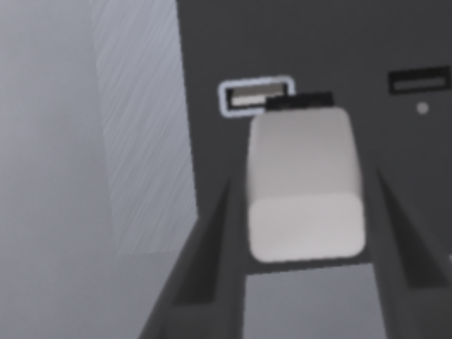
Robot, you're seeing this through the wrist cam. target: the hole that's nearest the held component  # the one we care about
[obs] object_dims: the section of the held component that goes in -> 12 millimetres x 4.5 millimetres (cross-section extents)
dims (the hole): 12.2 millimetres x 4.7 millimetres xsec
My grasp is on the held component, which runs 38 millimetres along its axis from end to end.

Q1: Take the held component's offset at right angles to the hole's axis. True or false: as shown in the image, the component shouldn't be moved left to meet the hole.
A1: False
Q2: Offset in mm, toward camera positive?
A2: 3 mm
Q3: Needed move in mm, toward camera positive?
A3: -3 mm
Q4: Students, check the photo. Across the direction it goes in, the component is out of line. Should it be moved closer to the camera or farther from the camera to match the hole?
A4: Farther
